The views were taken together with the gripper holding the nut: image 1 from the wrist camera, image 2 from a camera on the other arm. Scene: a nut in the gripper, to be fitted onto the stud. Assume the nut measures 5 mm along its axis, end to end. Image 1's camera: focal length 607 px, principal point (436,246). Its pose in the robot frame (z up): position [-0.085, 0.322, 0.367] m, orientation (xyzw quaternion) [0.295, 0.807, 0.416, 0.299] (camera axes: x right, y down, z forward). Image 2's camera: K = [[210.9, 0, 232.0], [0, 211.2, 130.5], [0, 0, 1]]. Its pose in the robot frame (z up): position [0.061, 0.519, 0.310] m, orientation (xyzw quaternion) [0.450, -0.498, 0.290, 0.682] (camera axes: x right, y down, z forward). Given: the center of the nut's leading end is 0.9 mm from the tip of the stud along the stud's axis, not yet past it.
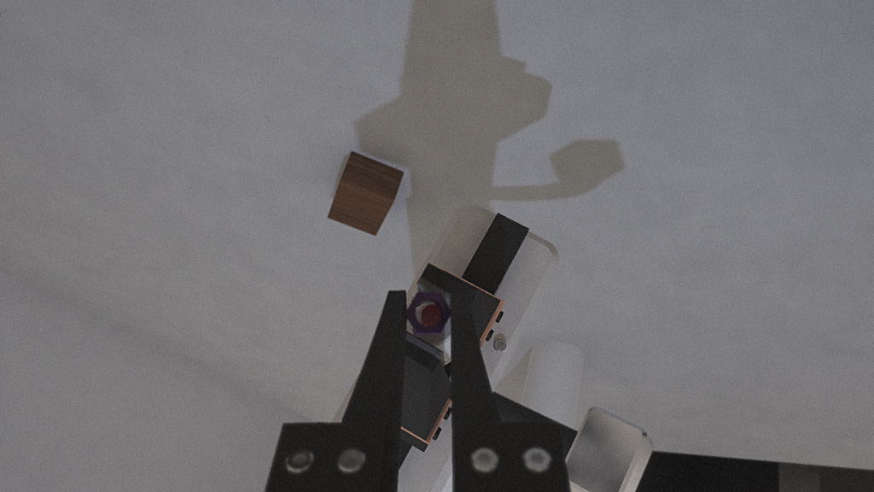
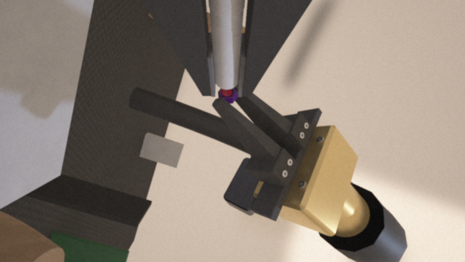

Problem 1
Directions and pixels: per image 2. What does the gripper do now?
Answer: Swing the nut's back end 3° left and 8° away from the camera, pivoting on its leading end. Shift the nut 0.05 cm left and 0.11 cm towards the camera. Then guide it straight on.
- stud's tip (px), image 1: (432,315)
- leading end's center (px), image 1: (427,314)
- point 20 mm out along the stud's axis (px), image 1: (429,297)
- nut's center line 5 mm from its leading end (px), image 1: (428,312)
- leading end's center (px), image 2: (227,91)
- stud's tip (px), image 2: (226,92)
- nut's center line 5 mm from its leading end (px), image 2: (227,97)
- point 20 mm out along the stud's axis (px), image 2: (226,110)
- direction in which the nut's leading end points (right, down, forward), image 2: [-0.02, -0.55, -0.83]
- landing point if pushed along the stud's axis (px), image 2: (227,90)
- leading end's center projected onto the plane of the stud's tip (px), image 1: (427,315)
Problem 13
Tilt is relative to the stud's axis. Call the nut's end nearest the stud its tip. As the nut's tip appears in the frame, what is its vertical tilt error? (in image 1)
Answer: Tip tilted up
